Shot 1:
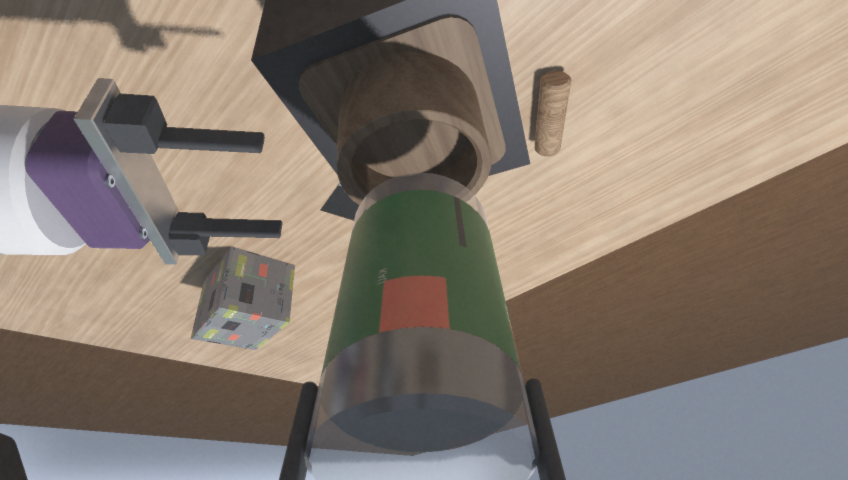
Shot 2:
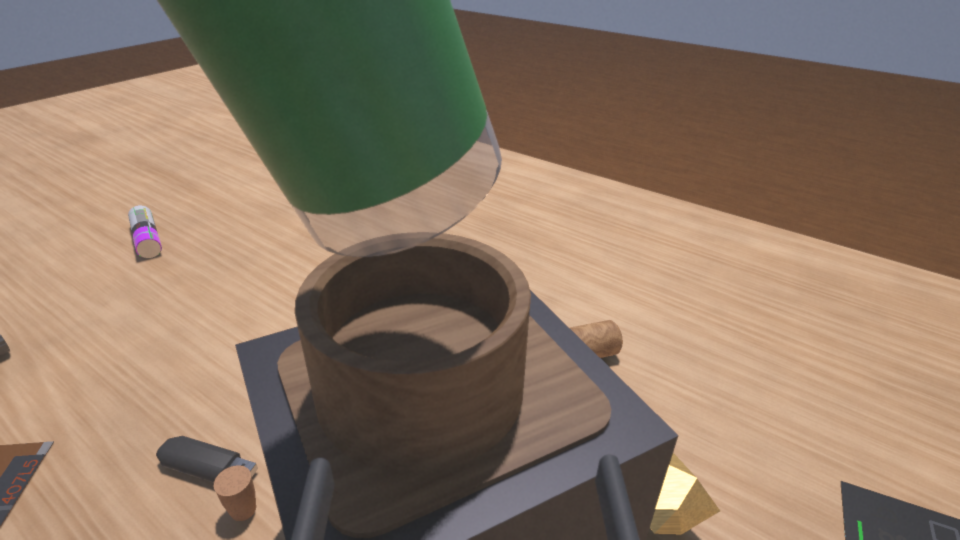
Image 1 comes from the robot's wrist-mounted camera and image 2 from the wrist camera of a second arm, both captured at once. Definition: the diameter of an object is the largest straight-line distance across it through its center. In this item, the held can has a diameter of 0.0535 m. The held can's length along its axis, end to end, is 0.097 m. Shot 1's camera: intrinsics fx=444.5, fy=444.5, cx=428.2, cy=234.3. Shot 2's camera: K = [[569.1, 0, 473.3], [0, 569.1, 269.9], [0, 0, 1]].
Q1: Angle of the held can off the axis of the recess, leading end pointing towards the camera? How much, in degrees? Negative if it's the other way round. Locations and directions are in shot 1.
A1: -20
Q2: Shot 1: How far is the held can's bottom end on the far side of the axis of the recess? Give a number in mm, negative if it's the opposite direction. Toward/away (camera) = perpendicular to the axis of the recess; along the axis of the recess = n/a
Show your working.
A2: Shot 1: leading end at (420, 229), recess at (415, 172)
Shot 2: leading end at (406, 192), recess at (414, 290)
Let g be the gap along the axis, d the offset away from shot 1's camera, and s the offset to the right in shot 1
s ≈ 0.0 mm
In shot 1 it looks 23.0 mm out along the axis: 0.73 g + 0.69 d = 23.0
In shot 2 it looks -0.4 mm across the axis (right is positive): 1.0 d - 0.08 s = -0.4
Solving: g = 31.9 mm, d = -0.4 mm
So: -0.4
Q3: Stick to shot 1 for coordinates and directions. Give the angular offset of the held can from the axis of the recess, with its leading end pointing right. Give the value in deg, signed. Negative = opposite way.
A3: 3
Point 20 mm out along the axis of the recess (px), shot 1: (418, 207)
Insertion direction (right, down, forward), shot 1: [-0.09, -0.81, 0.58]
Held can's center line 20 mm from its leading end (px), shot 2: (374, 126)
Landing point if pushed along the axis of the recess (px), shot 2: (413, 290)
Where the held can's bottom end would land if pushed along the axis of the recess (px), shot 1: (415, 171)
